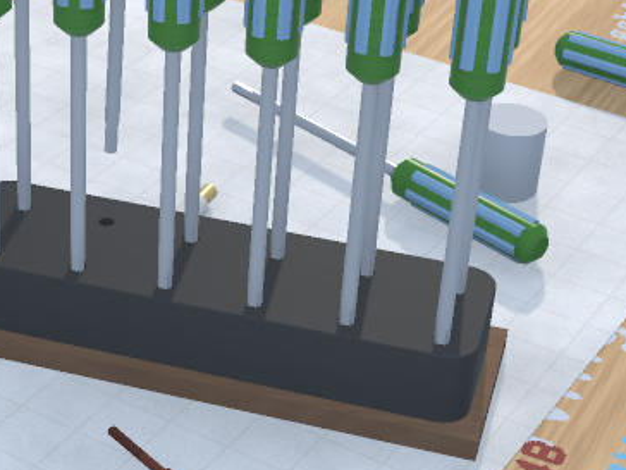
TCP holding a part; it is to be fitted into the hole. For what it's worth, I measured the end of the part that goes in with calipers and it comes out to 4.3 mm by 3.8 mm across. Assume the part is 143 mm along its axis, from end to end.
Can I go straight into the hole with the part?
No. Turn the part 13 deg counterclockwise, as seen from its upper end. Shift the part 1 mm left and 2 mm away from the camera. Then guide it straight in.
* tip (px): [110, 150]
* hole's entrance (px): [106, 221]
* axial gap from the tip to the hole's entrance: 26 mm
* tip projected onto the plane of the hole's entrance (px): [109, 225]
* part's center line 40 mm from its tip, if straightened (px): [112, 28]
